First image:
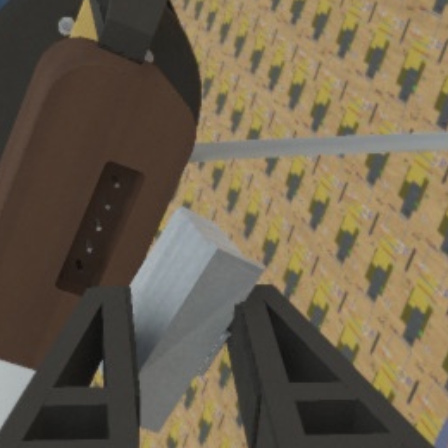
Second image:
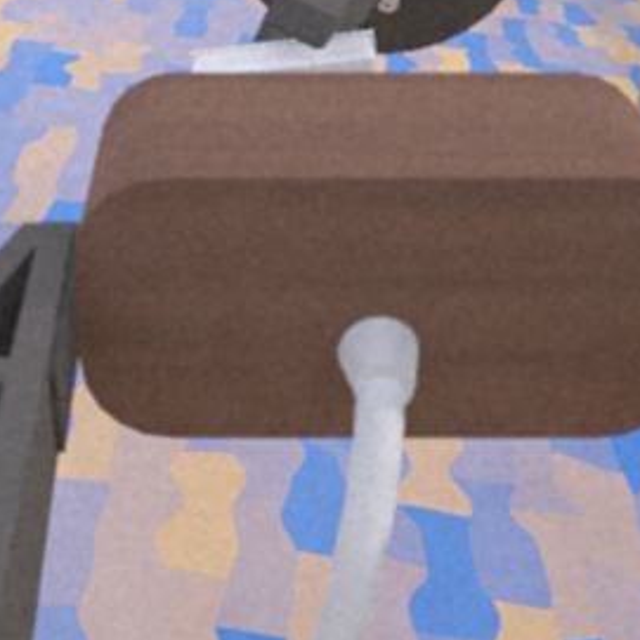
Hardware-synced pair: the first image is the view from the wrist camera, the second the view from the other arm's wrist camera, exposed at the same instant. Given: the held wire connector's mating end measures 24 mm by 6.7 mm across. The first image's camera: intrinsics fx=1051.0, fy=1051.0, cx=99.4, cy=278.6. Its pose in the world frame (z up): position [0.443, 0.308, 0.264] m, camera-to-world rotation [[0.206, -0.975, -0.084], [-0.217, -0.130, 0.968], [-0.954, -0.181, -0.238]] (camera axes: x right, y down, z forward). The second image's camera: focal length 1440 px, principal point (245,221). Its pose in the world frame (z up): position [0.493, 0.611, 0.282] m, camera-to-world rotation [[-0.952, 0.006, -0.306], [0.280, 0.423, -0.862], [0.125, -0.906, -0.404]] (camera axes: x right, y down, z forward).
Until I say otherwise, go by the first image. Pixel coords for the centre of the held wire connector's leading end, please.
(152,287)
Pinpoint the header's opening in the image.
(99,231)
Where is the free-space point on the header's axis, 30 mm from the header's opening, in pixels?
(122,302)
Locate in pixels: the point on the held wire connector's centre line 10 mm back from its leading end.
(174,323)
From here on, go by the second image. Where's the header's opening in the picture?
(358,223)
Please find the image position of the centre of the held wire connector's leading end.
(284,91)
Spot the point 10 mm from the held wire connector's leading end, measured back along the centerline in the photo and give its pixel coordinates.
(284,74)
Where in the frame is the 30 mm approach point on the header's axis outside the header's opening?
(341,116)
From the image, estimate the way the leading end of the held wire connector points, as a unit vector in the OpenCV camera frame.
[-0.03, 0.32, -0.95]
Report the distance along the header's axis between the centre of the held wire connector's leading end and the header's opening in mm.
39.3 mm
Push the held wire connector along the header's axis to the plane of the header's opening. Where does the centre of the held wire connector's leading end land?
(292,226)
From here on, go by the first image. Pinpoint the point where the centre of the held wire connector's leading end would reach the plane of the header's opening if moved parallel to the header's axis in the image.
(116,196)
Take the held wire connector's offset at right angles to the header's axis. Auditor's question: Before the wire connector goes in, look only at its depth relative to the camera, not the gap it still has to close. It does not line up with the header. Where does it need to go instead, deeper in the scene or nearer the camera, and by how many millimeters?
Deeper in the scene, 5.0 mm
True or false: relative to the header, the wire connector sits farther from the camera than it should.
False
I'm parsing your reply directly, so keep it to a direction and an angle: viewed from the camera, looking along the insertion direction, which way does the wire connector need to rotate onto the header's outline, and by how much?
counterclockwise 7°
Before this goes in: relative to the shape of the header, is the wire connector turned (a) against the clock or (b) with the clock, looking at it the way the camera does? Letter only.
b
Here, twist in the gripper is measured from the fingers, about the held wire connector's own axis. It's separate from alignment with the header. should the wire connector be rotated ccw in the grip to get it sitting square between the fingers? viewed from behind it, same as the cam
yes
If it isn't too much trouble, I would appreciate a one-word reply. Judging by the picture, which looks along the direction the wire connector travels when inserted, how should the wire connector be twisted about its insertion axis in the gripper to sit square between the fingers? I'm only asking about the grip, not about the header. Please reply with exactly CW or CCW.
CCW
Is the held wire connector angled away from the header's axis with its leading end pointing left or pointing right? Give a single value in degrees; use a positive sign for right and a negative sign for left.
-5
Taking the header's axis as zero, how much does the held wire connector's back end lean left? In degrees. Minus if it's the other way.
-5
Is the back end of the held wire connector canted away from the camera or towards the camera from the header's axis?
Away
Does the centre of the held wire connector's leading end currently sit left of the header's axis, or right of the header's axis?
Right
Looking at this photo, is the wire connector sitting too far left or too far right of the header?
It's sitting too far right.
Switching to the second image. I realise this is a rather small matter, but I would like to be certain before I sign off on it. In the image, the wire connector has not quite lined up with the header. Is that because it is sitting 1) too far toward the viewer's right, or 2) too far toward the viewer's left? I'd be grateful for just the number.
2
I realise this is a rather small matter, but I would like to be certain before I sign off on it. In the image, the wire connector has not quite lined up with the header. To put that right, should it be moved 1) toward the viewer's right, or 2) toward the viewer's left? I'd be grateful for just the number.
1
